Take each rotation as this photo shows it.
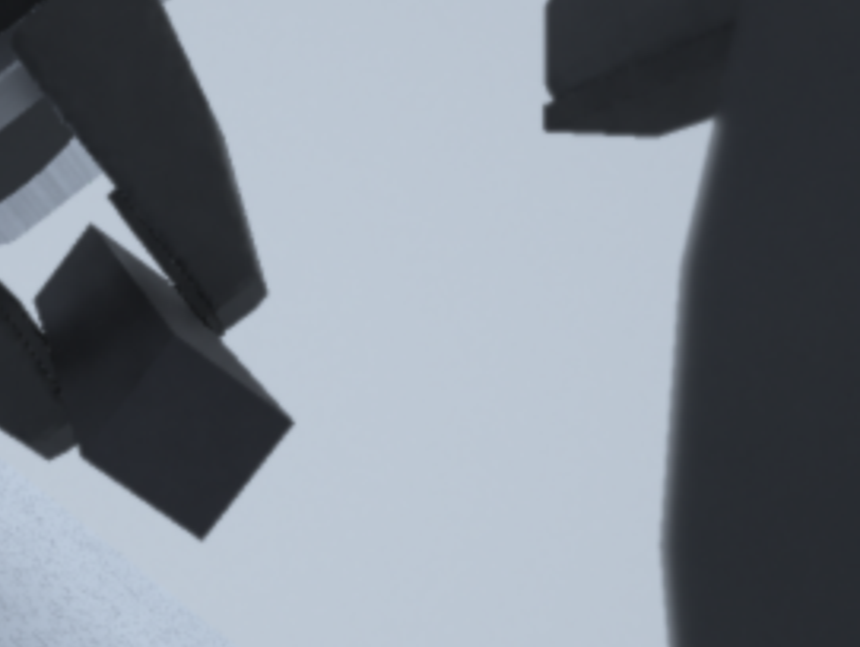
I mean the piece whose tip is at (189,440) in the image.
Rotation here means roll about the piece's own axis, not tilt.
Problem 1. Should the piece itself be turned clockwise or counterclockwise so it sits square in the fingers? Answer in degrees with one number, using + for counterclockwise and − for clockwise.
-16

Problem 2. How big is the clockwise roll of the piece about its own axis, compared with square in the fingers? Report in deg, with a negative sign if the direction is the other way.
-16
